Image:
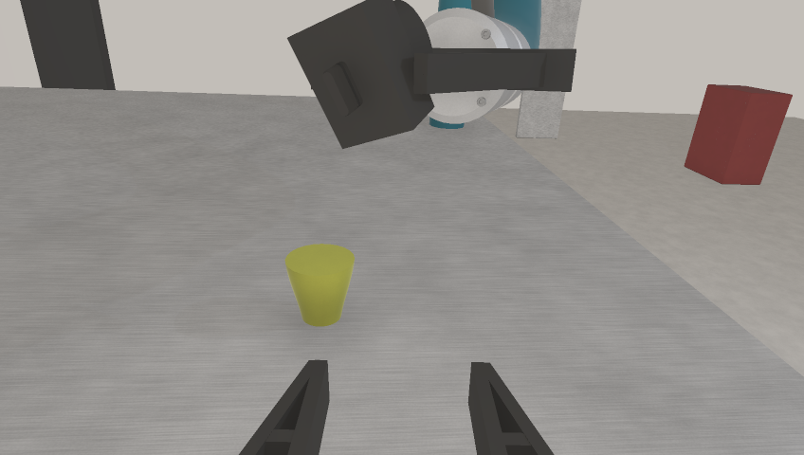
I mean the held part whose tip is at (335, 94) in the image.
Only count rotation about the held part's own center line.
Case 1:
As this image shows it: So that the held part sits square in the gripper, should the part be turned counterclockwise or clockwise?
Clockwise

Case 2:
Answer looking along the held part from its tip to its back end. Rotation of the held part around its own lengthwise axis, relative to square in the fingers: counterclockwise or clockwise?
Counterclockwise

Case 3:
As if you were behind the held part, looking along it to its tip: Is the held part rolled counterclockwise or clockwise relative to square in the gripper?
Clockwise
